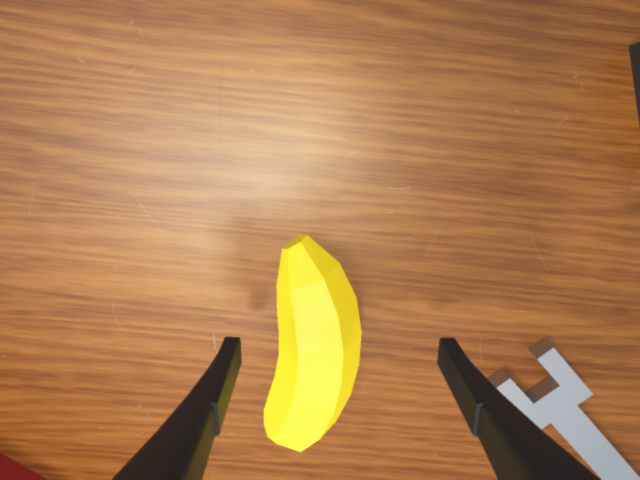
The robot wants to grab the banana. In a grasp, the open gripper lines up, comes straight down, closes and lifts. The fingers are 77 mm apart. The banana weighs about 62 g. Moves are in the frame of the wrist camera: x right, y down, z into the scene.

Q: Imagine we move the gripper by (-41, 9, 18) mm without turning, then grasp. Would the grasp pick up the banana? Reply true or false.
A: false
